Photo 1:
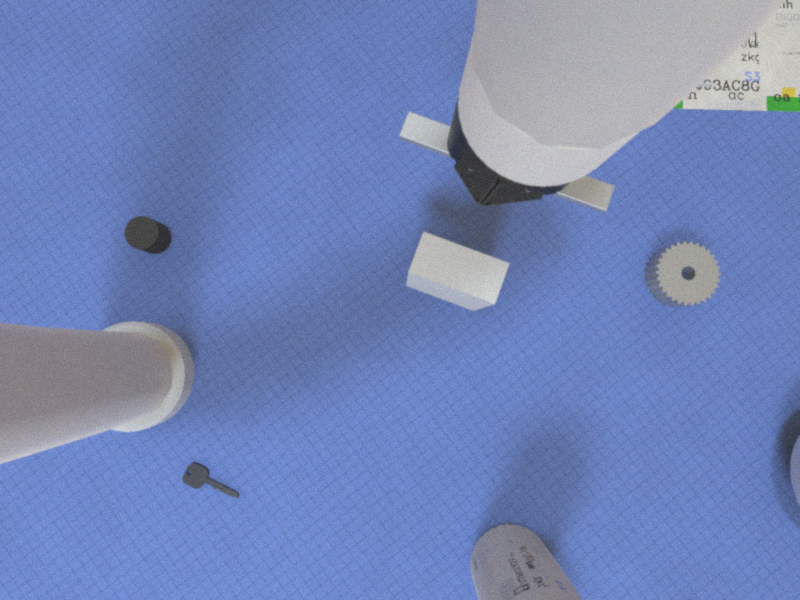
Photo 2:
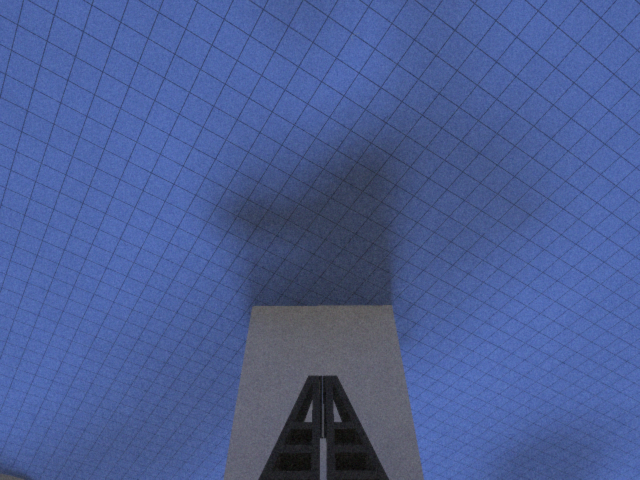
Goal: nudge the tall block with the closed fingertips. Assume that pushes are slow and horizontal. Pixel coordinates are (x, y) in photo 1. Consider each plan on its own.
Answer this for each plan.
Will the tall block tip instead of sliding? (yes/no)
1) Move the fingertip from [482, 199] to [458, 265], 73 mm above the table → yes
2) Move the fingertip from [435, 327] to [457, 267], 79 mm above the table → yes
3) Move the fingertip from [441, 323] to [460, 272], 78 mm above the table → yes
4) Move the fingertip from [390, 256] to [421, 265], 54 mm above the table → no
